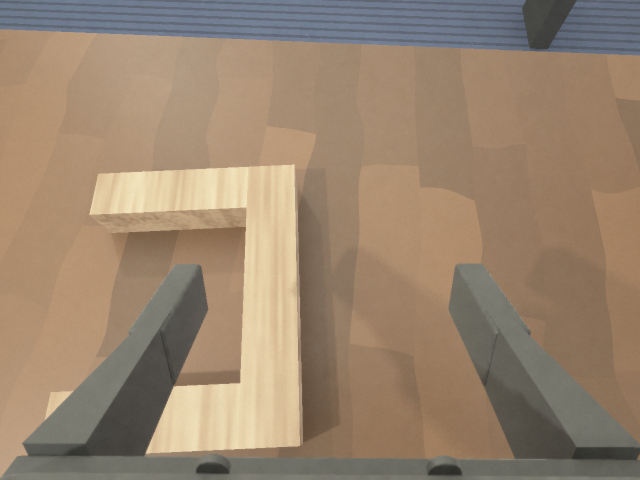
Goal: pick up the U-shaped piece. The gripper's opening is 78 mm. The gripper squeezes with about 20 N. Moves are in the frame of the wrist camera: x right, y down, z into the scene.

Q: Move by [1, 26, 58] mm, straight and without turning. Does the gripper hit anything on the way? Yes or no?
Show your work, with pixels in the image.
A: Path of the gripper's tip: [327, 288] to [327, 328]
Height above the table: 68 mm to 4 mm
After 57 mm, a finger hits the U-shaped piece at [228, 384].
Answer: Yes
